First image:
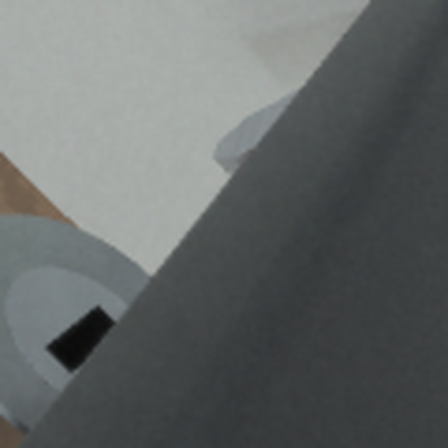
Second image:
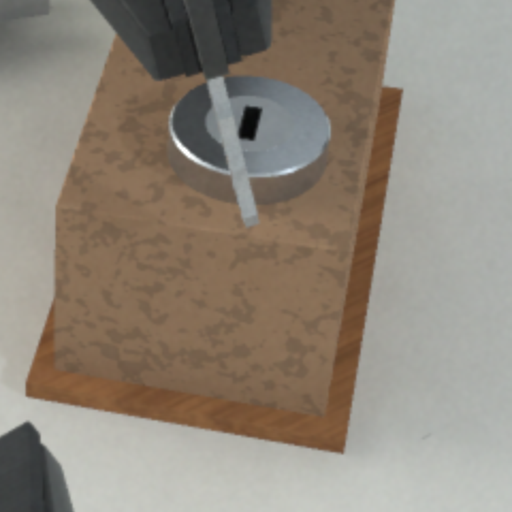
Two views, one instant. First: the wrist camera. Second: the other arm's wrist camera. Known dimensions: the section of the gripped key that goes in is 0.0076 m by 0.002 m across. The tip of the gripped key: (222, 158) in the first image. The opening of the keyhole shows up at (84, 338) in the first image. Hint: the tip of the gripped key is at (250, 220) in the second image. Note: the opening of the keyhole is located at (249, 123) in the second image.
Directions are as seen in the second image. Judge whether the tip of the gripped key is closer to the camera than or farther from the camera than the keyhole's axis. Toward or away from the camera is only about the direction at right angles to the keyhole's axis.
closer

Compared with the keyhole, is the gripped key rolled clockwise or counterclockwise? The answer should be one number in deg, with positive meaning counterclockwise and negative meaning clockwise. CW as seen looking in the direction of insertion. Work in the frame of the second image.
21

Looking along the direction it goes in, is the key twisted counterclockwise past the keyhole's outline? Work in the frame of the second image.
Yes.

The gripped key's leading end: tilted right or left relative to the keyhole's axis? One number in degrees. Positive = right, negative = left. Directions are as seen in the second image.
15

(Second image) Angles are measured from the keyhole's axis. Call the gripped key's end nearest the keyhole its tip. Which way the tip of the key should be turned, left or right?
It should be turned to the left.

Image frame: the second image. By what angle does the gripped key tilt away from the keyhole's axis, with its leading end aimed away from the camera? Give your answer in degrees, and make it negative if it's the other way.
0
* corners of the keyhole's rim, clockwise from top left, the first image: (43, 347), (97, 304), (123, 330), (70, 374)
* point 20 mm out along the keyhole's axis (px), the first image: (242, 163)
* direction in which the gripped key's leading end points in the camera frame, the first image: [-0.81, 0.50, 0.29]
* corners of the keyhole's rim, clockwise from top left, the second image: (244, 105), (262, 108), (254, 141), (236, 138)
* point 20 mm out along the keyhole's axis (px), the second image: (259, 18)
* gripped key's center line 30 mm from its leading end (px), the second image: (208, 55)
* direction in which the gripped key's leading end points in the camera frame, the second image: [0.29, 0.74, 0.60]
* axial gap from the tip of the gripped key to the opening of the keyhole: 3.7 mm
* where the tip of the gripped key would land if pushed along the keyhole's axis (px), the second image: (249, 239)
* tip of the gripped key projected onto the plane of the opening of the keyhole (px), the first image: (197, 186)
